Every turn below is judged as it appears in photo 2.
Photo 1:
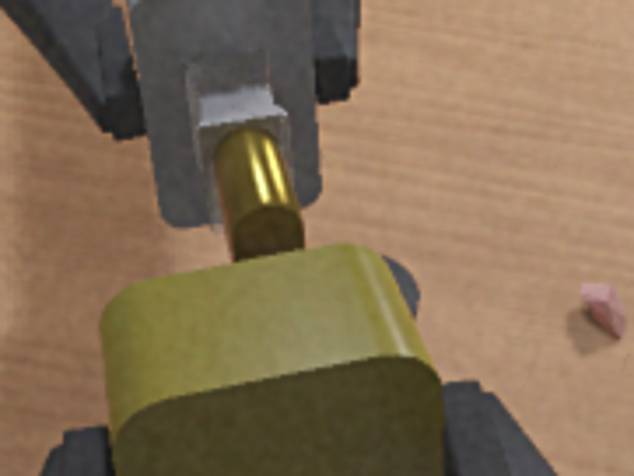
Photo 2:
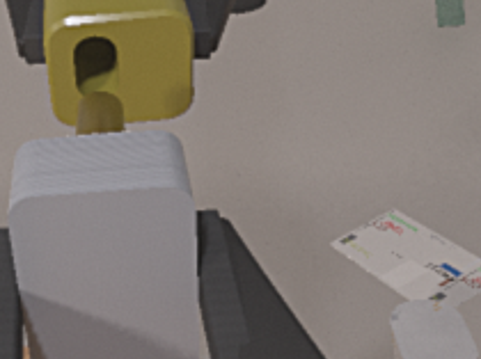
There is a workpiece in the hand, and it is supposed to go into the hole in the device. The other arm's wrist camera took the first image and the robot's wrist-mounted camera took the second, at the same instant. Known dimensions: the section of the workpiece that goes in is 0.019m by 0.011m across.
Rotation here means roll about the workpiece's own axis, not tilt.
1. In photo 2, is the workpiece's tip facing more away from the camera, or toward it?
Away
